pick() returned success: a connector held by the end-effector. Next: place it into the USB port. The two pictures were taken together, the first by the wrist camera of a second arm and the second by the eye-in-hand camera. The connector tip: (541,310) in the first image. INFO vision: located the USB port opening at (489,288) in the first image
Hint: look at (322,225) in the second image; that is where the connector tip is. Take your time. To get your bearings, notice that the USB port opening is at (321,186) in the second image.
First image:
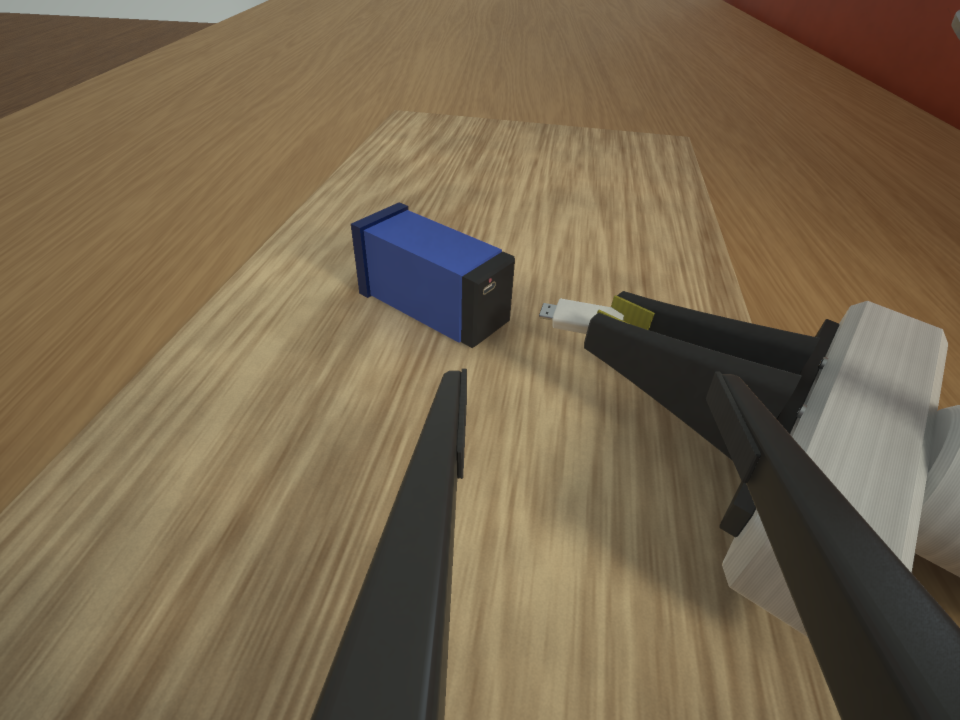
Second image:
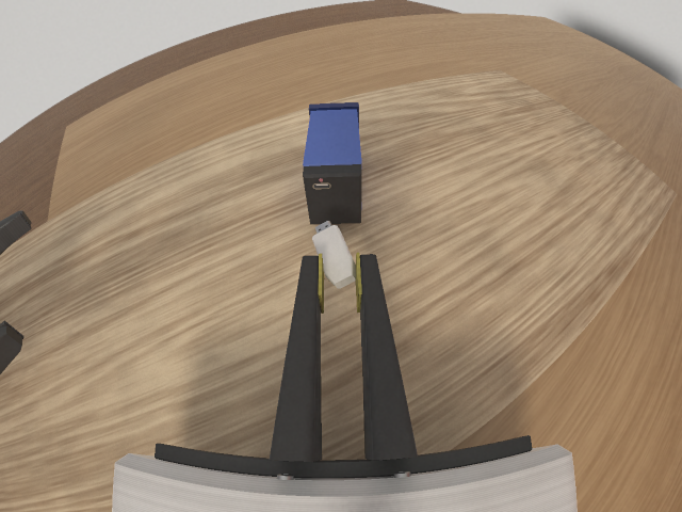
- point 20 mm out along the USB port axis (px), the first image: (523,303)
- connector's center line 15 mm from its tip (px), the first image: (573,316)
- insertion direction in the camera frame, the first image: [-0.78, -0.43, 0.46]
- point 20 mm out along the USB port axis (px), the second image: (320,211)
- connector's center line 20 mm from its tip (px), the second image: (334,254)
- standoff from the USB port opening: 28.9 mm
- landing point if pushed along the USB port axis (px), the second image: (324,186)
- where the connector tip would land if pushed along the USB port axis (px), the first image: (491,287)
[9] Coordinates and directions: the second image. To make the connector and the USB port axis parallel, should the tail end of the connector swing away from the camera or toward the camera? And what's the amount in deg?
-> away, 6°
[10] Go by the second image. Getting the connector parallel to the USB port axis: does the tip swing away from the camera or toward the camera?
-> toward
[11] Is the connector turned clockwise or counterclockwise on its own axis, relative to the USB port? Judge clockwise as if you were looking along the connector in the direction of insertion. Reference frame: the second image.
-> counterclockwise
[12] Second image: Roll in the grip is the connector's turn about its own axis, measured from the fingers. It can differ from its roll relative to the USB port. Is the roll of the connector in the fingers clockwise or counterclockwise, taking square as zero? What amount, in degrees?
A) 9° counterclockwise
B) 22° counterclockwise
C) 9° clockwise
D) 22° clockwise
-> B
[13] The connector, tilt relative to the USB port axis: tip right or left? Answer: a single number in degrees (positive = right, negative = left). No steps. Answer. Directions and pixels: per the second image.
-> -16
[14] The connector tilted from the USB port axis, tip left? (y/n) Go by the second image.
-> yes
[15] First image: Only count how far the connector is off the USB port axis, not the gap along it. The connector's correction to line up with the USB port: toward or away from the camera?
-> Toward
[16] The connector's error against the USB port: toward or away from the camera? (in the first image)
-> Away
